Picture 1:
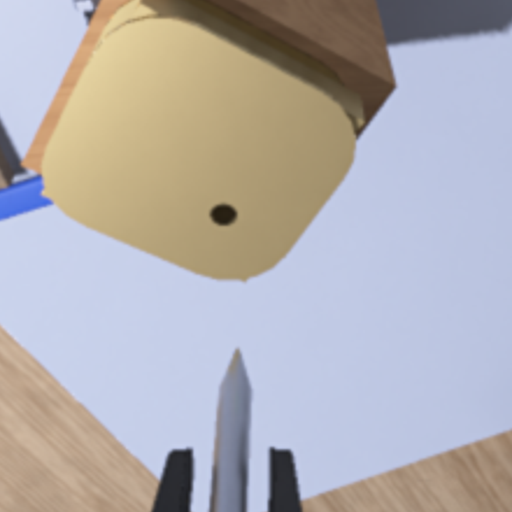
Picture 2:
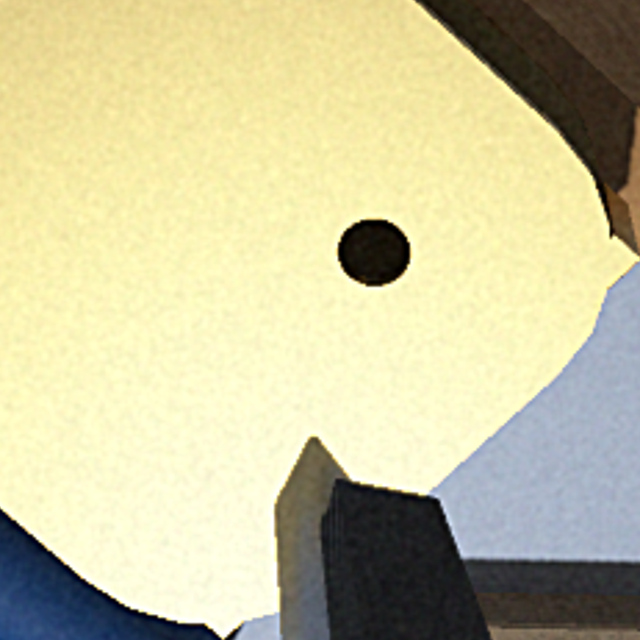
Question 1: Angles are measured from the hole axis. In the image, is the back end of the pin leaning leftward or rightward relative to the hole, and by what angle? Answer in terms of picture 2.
Rightward, 6°

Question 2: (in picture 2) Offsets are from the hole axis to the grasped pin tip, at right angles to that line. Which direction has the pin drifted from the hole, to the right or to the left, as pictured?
It has drifted to the left.

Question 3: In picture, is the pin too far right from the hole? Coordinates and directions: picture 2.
No

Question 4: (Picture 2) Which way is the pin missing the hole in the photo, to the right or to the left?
It's missing it to the left.

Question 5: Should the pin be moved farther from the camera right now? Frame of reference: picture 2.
Yes
